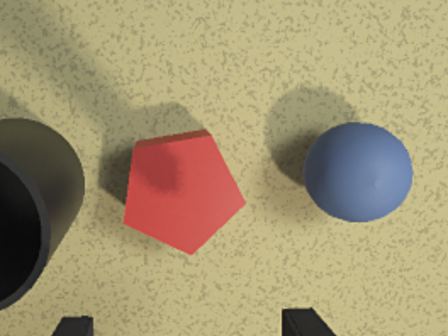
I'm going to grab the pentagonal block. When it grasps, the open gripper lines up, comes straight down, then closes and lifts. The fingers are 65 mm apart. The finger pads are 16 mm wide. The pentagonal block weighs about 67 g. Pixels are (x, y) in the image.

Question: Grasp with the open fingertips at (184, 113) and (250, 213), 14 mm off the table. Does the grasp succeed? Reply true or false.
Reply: true
